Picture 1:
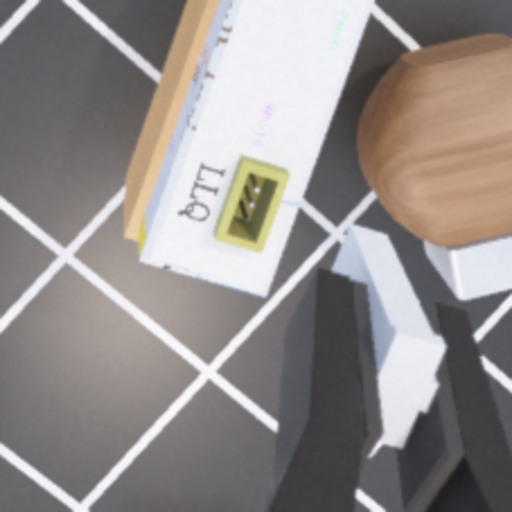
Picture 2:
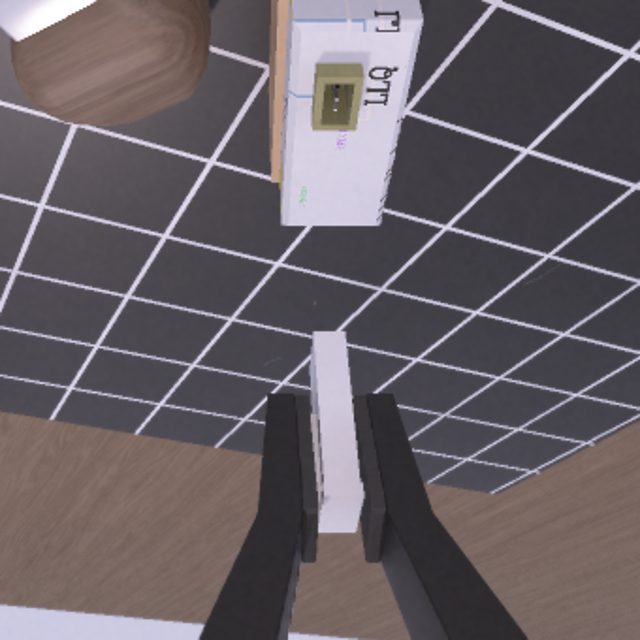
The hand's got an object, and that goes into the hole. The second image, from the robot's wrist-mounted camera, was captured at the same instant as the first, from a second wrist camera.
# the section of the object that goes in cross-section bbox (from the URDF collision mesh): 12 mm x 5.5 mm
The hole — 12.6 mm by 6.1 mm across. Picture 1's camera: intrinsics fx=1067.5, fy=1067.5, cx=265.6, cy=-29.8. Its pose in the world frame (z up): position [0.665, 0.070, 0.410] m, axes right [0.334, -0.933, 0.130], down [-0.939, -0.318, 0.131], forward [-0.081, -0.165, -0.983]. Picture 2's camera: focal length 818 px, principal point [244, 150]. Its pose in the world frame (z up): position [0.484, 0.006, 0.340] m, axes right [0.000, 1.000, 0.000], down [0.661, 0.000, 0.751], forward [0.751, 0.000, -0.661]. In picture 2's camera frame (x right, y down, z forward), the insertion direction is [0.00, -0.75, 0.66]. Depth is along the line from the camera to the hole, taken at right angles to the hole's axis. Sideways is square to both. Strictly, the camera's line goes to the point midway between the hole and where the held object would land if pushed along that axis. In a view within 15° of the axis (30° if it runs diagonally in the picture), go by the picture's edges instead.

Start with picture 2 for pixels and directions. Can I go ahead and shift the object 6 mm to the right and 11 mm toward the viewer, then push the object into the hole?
Not yet. Swing the object's rear end 5.0 degrees away from the viewer, pivoting on its tip. Then make that move, and guide it straight in.
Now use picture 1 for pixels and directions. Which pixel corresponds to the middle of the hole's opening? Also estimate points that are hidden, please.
[252, 207]
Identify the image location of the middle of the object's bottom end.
[352, 266]
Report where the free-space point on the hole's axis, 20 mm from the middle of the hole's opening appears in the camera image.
[266, 249]
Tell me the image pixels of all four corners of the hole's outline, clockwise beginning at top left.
[248, 172], [279, 181], [256, 243], [226, 234]
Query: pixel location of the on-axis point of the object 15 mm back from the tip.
[374, 323]
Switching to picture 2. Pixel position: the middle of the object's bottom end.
[326, 349]
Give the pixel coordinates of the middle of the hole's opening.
[337, 105]
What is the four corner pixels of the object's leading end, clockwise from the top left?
[313, 330], [344, 330], [339, 367], [309, 367]
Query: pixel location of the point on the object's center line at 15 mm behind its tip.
[333, 427]
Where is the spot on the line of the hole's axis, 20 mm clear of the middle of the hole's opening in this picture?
[345, 179]
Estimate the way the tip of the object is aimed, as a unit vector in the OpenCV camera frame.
[0.00, -0.69, 0.72]
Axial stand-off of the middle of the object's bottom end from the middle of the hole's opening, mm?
50 mm
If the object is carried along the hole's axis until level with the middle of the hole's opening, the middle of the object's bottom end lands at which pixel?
[311, 141]
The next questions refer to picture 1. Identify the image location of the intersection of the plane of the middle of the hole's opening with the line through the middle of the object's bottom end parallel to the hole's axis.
[296, 158]
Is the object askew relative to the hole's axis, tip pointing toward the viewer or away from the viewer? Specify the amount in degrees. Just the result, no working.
3.8 degrees toward
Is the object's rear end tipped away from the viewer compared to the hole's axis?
yes
